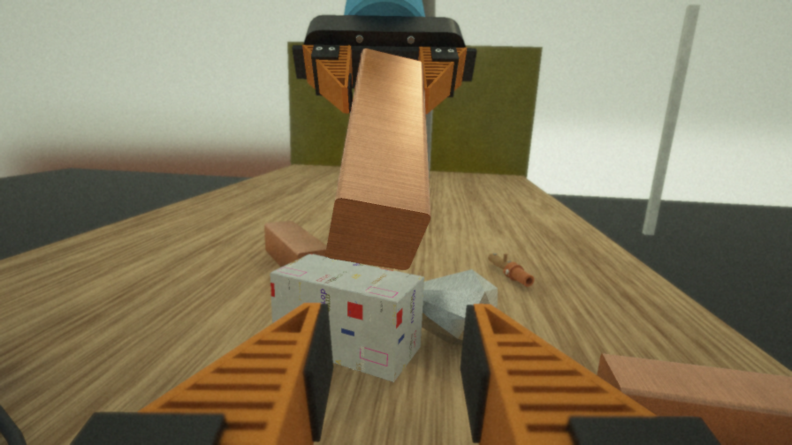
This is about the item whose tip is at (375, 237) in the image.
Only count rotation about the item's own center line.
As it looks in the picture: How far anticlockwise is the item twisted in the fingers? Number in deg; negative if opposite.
-12
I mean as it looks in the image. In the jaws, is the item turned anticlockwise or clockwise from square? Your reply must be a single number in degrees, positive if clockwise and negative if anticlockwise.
12
